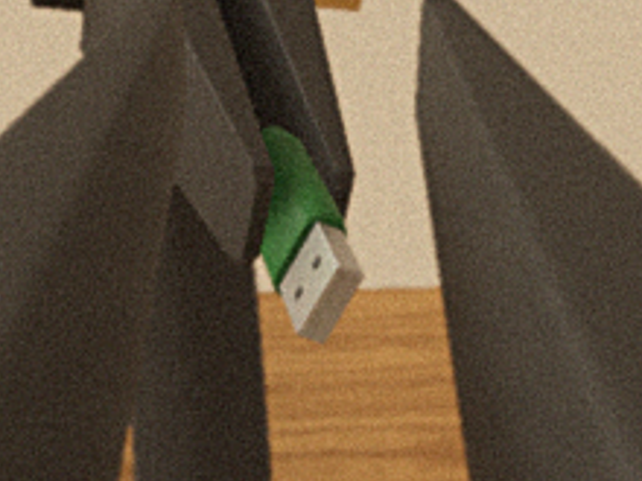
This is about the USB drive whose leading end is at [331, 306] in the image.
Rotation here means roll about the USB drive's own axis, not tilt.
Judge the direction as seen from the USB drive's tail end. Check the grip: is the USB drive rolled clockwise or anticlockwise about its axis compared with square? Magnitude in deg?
anticlockwise, 18°
